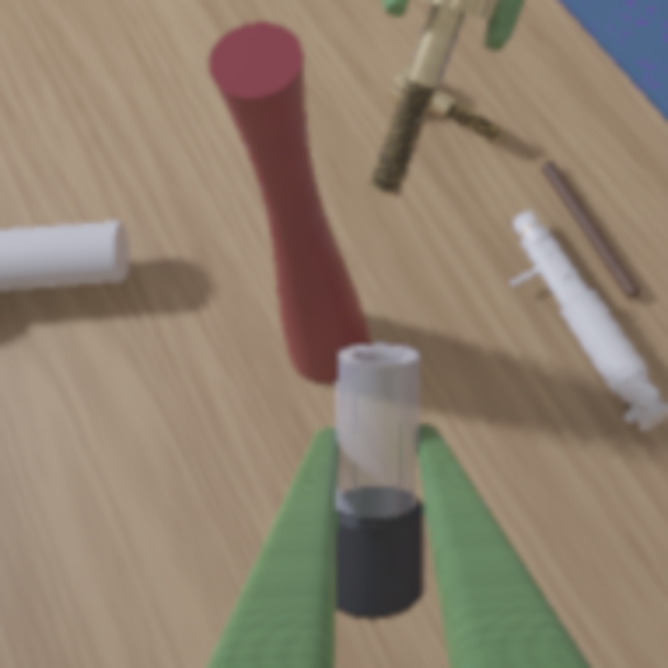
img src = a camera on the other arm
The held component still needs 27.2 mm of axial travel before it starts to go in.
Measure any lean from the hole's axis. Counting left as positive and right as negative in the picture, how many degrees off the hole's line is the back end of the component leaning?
-18.8°

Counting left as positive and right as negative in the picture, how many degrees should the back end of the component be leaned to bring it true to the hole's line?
18.8°

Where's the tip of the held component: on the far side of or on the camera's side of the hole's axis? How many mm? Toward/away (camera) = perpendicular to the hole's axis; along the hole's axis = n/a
Hard to tell from this view: probably between 10.0 mm to the camera's side and 0.0 mm. I'd look again from closer, or from another side.

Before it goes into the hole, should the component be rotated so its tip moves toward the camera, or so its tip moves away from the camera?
It should be rotated so its tip moves toward the camera.

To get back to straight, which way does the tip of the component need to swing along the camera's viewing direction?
Toward the camera

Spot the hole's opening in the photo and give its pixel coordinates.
[378, 355]

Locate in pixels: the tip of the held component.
[383, 190]

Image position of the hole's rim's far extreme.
[378, 349]

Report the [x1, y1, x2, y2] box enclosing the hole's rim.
[356, 349, 401, 361]

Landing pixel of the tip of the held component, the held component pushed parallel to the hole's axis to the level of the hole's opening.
[380, 360]

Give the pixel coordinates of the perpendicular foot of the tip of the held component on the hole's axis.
[381, 188]
